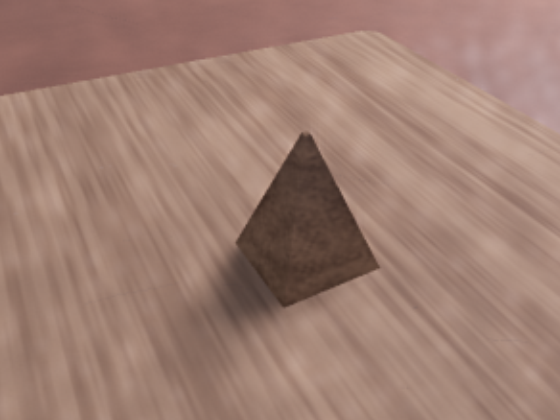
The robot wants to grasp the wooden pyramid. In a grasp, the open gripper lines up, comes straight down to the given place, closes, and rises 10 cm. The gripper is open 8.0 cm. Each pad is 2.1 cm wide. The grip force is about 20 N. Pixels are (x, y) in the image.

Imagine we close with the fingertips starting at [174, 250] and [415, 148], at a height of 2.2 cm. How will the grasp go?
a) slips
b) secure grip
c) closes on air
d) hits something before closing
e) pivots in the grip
b
